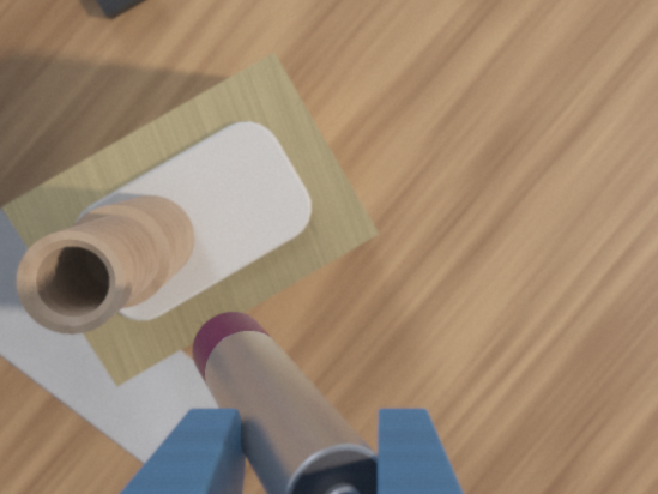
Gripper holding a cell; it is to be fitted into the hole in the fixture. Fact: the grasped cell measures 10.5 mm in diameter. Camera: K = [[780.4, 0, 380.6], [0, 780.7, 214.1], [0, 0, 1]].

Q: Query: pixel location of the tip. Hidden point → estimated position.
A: [229, 346]
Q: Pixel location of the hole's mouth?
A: [70, 282]
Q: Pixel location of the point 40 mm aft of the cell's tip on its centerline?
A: [324, 479]
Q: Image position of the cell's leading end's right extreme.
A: [263, 342]
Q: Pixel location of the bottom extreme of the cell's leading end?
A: [228, 380]
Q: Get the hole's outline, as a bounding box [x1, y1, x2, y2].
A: [33, 247, 107, 318]
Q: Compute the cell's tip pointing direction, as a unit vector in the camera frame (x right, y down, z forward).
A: [-0.40, -0.16, 0.90]
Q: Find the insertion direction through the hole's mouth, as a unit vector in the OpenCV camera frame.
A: [-0.10, -0.08, 0.99]
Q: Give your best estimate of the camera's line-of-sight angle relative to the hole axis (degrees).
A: 18 degrees
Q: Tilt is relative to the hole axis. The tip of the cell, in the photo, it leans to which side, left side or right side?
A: left
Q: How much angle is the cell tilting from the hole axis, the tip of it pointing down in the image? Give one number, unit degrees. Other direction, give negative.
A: -5
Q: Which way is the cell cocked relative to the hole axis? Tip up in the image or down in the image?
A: Up
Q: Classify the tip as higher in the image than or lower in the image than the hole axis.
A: Lower
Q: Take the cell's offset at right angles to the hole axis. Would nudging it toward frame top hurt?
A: No
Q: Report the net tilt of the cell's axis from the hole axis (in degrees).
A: 19 degrees
